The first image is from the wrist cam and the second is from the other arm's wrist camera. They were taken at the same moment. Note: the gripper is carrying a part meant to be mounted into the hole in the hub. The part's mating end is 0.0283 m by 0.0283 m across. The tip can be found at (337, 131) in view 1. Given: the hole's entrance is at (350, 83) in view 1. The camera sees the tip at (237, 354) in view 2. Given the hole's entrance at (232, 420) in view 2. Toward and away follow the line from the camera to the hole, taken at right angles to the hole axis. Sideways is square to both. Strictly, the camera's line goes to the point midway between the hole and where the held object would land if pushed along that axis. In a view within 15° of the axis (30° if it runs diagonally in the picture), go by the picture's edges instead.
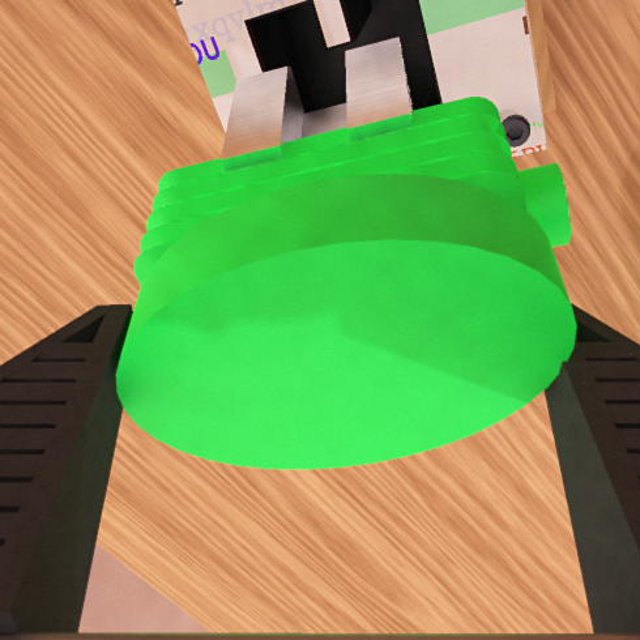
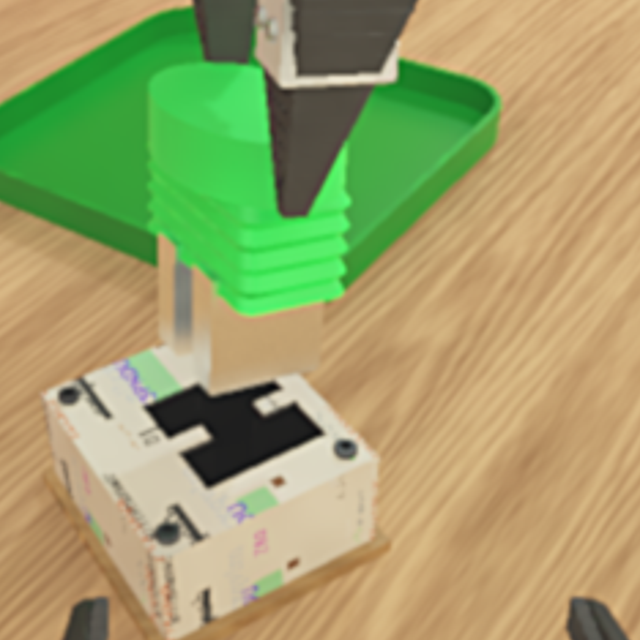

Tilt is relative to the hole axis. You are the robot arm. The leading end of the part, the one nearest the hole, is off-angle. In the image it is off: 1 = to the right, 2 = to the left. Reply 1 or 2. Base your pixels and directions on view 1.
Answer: 2
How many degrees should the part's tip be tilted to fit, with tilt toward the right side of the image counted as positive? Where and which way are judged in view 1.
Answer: 11.3°
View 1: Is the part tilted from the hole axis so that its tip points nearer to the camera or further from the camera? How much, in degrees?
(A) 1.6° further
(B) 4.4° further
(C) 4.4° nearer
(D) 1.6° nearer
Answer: D
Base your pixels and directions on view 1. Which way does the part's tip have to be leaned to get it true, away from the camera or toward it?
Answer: Away
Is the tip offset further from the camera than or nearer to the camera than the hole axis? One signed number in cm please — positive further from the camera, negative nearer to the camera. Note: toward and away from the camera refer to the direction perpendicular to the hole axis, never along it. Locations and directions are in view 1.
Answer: +0.17
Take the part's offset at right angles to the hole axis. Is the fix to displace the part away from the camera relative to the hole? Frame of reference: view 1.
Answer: No
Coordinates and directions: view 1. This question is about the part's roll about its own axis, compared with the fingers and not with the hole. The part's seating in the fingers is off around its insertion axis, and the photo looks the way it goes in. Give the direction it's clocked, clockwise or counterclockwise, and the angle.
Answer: counterclockwise, 14.3°
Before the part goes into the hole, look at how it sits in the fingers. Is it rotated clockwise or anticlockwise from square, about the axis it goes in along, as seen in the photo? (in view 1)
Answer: It's rotated anticlockwise from square.
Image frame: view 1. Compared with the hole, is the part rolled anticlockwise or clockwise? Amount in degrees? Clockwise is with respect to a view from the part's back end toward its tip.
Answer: Clockwise, 3.9°
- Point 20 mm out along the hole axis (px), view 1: (333, 118)
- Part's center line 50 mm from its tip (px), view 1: (338, 304)
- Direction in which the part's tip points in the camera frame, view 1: [0.00, -0.71, 0.70]
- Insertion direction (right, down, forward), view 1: [0.17, -0.62, 0.76]
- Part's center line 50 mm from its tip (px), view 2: (243, 157)
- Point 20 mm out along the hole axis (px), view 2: (229, 359)
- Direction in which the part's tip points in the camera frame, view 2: [-0.02, 0.90, 0.44]
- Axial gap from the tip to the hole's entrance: 2.02 cm
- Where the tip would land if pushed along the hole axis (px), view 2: (240, 416)
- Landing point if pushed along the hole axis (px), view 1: (353, 94)
